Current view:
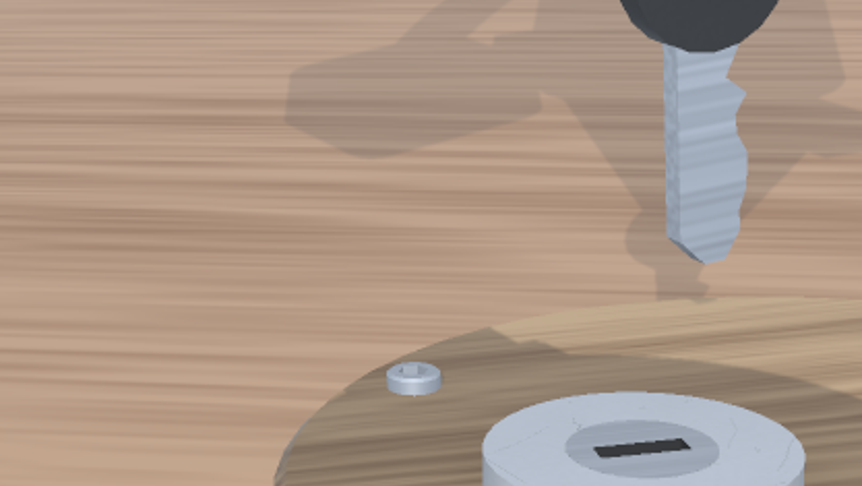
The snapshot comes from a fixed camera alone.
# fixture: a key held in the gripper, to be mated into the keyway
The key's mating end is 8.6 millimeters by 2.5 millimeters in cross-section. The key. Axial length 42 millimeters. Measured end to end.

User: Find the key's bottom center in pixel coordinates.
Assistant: (708, 258)
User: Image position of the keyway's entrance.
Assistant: (641, 448)
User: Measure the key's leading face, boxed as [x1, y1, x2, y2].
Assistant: [690, 253, 725, 264]
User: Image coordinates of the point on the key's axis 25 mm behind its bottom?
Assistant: (704, 28)
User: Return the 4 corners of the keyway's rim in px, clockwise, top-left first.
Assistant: (591, 447), (681, 438), (692, 449), (601, 459)
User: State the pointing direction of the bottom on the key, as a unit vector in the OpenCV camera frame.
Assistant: [0.07, 0.96, 0.29]
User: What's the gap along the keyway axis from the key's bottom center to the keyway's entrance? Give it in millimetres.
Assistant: 10 mm
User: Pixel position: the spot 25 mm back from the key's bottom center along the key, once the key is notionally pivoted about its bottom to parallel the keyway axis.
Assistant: (712, 27)
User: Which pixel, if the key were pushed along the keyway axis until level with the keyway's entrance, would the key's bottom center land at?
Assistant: (706, 351)
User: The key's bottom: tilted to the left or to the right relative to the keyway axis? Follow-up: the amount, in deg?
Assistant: Right, 2°
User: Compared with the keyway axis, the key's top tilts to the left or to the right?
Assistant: Left
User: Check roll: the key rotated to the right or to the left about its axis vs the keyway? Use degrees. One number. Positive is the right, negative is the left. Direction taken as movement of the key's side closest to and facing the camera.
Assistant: +15
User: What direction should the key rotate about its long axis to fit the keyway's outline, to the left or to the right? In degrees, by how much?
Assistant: Left, 15°
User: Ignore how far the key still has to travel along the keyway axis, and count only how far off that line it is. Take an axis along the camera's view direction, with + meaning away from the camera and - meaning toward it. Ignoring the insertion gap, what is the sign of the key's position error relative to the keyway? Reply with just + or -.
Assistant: +
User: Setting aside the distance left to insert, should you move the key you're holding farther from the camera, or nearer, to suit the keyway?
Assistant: Nearer
